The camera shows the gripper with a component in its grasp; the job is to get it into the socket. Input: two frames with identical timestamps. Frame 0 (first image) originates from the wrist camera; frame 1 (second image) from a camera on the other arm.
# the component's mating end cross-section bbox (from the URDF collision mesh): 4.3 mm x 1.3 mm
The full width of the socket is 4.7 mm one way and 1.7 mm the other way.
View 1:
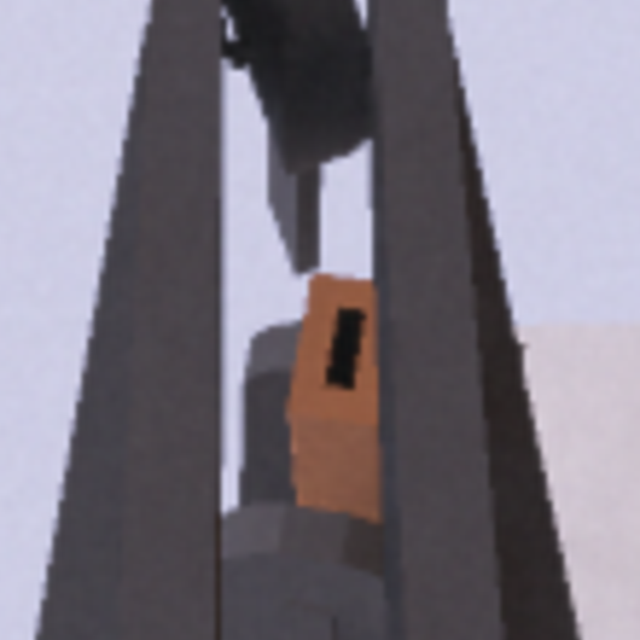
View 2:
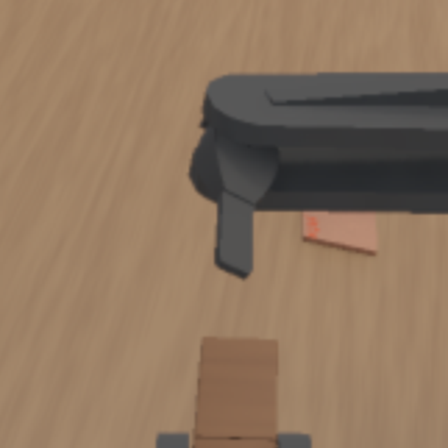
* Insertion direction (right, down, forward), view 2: [-0.04, 0.58, -0.81]
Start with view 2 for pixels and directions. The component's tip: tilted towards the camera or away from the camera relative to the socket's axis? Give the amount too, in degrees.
2° towards
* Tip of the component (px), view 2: [233, 271]
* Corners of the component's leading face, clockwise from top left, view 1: [273, 216], [292, 210], [313, 269], [294, 275]
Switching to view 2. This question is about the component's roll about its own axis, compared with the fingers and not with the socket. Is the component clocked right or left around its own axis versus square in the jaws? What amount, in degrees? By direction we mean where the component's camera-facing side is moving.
18° right
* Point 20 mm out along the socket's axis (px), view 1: [339, 211]
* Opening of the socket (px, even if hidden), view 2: [239, 356]
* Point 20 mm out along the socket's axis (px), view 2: [245, 248]
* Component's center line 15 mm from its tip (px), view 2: [236, 200]
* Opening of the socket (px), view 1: [345, 348]
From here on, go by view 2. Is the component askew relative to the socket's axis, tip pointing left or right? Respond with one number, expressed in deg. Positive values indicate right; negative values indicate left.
1
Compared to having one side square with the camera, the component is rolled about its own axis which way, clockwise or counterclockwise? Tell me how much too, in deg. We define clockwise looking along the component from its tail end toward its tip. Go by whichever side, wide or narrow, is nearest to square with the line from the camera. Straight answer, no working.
28° counterclockwise
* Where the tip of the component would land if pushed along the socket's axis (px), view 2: [229, 336]
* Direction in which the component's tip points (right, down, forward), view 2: [-0.03, 0.56, -0.83]
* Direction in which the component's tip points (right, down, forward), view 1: [-0.01, 0.58, 0.82]
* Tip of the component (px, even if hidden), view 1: [293, 242]
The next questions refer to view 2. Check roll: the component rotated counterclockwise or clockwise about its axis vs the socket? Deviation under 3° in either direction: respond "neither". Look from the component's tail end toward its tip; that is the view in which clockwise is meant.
Counterclockwise
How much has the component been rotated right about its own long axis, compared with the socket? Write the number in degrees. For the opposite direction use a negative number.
29
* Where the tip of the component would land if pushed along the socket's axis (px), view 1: [299, 320]
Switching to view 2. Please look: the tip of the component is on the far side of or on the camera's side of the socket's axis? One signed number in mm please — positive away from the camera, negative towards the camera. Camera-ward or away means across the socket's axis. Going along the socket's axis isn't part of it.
-2.8
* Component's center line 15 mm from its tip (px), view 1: [295, 127]
